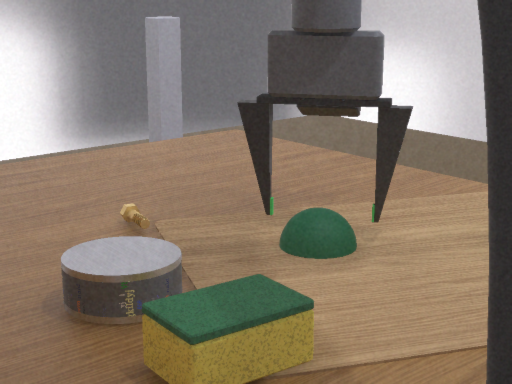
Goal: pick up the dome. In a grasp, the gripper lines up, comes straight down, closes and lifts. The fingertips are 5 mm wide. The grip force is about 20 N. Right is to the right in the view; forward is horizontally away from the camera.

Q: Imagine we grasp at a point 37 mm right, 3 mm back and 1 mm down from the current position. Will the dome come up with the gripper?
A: No.
